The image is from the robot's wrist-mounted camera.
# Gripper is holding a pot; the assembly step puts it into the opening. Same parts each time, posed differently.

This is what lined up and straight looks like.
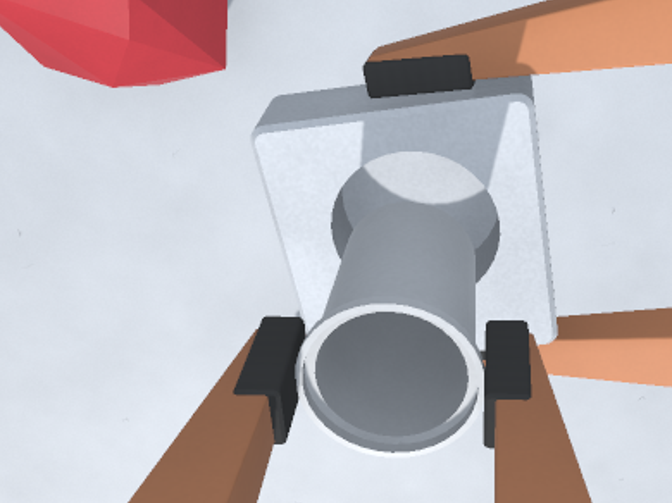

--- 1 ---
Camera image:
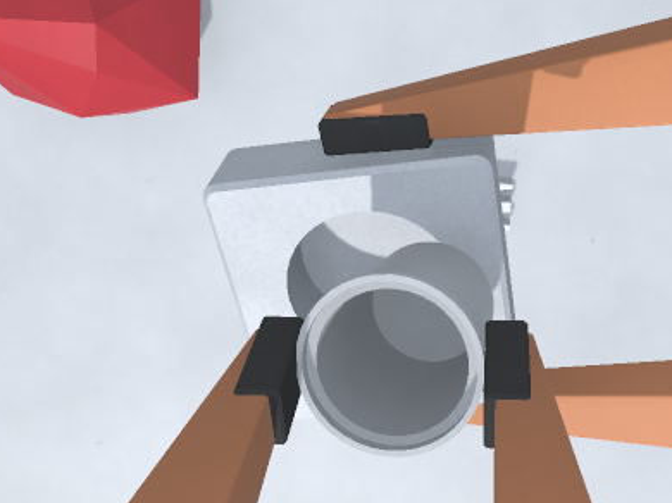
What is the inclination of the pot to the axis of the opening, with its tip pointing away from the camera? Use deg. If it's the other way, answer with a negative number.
16
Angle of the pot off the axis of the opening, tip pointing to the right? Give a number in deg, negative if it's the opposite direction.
8
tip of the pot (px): (430, 304)
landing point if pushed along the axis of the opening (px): (432, 294)
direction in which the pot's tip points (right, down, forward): [0.11, -0.30, 0.95]

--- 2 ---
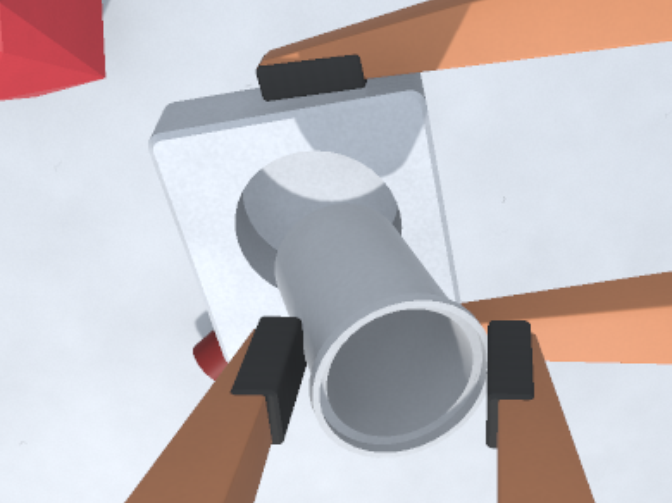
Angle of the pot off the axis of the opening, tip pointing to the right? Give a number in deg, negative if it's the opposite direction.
-15
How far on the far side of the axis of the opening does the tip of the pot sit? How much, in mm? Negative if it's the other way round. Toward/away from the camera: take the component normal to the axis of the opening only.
-2.9
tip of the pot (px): (340, 264)
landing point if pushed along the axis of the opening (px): (341, 216)
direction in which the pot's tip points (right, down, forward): [-0.37, -0.54, 0.75]
